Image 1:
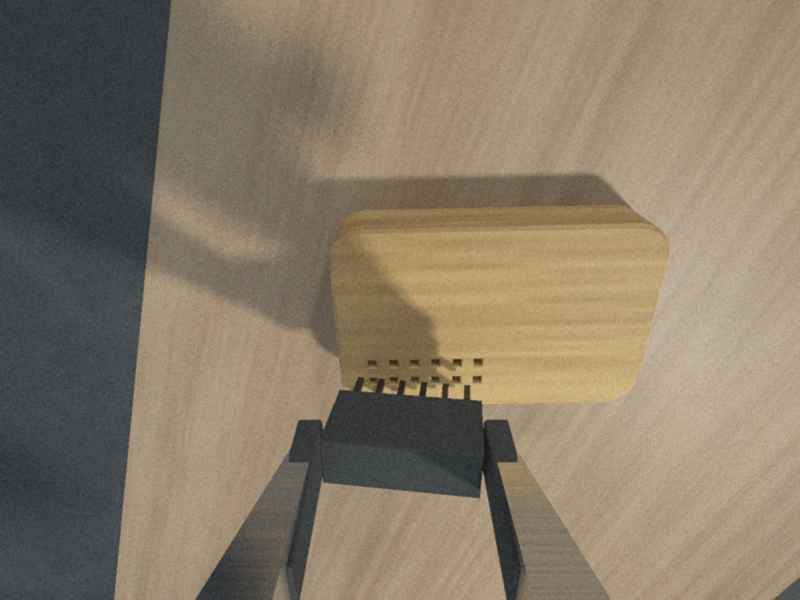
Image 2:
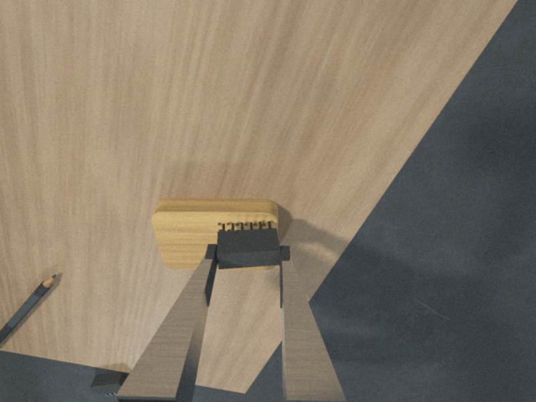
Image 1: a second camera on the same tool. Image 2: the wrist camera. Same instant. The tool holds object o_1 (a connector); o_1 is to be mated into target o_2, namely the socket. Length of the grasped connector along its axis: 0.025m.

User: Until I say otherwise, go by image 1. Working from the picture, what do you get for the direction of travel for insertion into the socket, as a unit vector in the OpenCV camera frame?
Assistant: [0.00, -0.47, 0.88]
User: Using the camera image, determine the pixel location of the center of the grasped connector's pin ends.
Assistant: [413, 392]
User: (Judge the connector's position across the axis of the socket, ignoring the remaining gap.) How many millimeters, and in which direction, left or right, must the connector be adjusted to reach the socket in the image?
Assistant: 3.0 mm, right
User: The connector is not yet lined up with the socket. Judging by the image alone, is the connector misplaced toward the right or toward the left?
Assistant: Toward the left
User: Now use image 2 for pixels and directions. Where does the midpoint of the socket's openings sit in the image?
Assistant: [242, 228]
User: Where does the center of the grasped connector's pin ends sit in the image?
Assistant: [246, 226]
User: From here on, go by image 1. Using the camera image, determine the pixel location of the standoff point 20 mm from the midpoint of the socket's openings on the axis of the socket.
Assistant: [428, 430]
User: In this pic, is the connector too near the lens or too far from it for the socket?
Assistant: Too far
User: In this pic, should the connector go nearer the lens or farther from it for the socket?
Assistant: Nearer
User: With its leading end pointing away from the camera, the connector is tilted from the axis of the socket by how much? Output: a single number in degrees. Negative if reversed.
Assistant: 3
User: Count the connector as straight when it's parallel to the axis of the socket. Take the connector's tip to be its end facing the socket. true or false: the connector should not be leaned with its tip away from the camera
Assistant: true
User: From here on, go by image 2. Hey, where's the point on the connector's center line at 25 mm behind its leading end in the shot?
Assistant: [249, 260]
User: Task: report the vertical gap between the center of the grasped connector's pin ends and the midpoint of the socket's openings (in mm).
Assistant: 3.0 mm
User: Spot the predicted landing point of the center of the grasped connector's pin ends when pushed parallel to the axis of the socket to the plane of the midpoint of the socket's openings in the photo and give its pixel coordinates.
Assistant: [247, 223]
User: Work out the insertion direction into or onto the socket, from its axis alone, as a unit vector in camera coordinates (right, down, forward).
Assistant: [0.01, -0.58, 0.81]
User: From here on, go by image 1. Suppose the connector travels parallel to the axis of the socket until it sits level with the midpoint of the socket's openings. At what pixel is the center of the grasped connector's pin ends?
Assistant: [413, 384]
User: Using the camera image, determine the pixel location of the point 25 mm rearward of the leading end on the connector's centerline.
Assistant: [400, 470]
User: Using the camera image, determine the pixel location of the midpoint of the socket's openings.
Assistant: [424, 372]
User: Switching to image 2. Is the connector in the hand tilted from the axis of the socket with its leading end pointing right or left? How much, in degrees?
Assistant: Left, 7°
